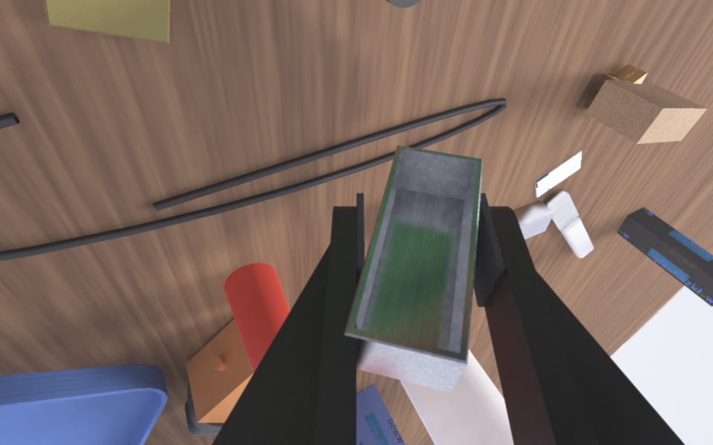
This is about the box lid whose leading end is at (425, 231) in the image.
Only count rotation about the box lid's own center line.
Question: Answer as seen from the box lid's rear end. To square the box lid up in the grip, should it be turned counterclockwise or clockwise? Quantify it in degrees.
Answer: clockwise, 14.0 degrees

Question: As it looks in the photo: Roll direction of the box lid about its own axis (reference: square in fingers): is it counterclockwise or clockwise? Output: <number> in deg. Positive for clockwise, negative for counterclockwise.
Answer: 14.0

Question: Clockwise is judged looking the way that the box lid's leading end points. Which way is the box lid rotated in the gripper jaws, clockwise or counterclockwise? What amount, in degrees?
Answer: counterclockwise, 14.0 degrees
